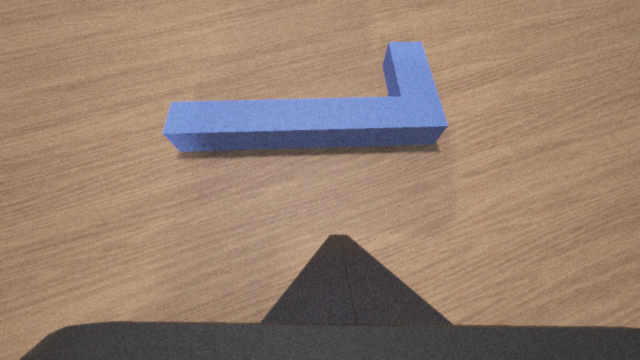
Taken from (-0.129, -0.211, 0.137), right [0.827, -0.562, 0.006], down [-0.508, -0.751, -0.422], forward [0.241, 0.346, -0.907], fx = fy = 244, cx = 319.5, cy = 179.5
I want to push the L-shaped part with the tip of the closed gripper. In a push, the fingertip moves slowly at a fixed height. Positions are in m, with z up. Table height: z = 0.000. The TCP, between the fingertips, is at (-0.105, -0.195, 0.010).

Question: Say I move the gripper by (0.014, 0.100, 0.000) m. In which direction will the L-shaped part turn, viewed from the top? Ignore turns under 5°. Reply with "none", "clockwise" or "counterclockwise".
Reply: clockwise
